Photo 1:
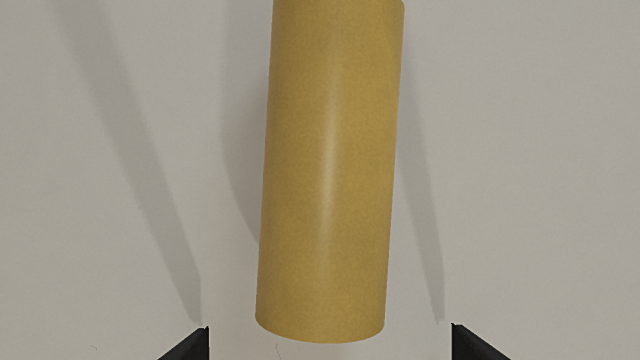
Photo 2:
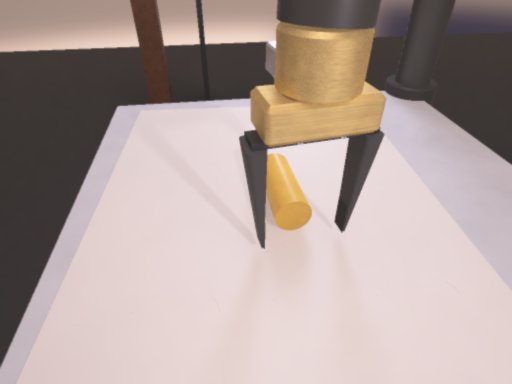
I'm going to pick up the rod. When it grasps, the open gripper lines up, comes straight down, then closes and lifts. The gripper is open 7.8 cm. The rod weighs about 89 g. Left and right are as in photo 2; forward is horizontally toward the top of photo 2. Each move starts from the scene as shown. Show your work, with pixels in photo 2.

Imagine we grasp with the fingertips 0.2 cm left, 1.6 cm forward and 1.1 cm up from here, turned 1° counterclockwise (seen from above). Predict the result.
Open fingertips: (260, 222) and (334, 207)
Their height above the table: 1.8 cm
Way in: clear.
The fingers overlap it by 1.9 cm from their tips.
Width at the pads: 3.7 cm
Once gripped, the pads press on it head-on.
Weight: about 89 g
Center of mass: (282, 189), 4.2 cm horizontally from the middle of where it's gripped
The pads can hold that.
Answer: It's held firmly, and lifts cleanly.

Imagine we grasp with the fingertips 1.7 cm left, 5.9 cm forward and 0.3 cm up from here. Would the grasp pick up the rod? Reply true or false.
Open fingertips: (246, 201) and (313, 189)
Their height above the table: 1.0 cm
Way in: clear.
The fingers overlap it by 2.8 cm from their tips.
Width at the pads: 3.8 cm
Once gripped, the pads press on it head-on.
Weight: about 89 g
Center of mass: (282, 189), 0.1 cm horizontally from the middle of where it's gripped
The pads can hold that.
Answer: true

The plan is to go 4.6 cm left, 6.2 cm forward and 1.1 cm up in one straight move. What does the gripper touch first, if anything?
Path of the gripper's tip: (301, 234) to (254, 186)
Height above the table: 0.7 cm to 1.9 cm
After 5.6 cm, a finger hits the rod at (298, 186).
Answer: The rod

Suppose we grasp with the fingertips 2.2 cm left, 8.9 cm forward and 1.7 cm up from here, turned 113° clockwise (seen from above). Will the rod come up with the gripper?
Open fingertips: (271, 189) and (277, 151)
Their height above the table: 2.4 cm
Way in: a finger hits the rod at (279, 180).
Answer: No.

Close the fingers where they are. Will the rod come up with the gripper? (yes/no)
Open fingertips: (262, 242) and (337, 227)
Their height above the table: 0.7 cm
Way in: clear.
Between the pads: nothing. They close 0.5 cm to the side of it.
Answer: no

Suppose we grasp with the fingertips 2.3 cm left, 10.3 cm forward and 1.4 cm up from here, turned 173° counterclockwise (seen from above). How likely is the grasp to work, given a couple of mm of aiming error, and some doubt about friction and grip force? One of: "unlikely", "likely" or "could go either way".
Open fingertips: (240, 166) and (305, 161)
Their height above the table: 2.2 cm
Way in: clear.
The fingers overlap it by 1.6 cm from their tips.
Width at the pads: 3.6 cm
Once gripped, the pads press on it about 5° from head-on.
Weight: about 89 g
Center of mass: (282, 189), 4.3 cm horizontally from the middle of where it's gripped
The pads can hold that.
Answer: likely

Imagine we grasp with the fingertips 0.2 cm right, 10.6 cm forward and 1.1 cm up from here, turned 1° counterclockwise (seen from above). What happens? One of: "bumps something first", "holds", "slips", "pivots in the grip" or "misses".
Open fingertips: (263, 170) and (323, 160)
Their height above the table: 1.8 cm
Way in: a finger hits the rod at (265, 163).
Answer: bumps something first

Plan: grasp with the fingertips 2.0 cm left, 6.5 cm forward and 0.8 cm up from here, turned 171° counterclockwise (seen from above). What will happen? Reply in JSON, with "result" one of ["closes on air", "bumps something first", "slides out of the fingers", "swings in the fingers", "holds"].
Open fingertips: (242, 190) and (311, 185)
Their height above the table: 1.5 cm
Way in: clear.
The fingers overlap it by 2.3 cm from their tips.
Width at the pads: 3.8 cm
Once gripped, the pads press on it head-on.
Weight: about 89 g
Center of mass: (282, 189), 0.8 cm horizontally from the middle of where it's gripped
The pads can hold that.
Answer: {"result": "holds"}
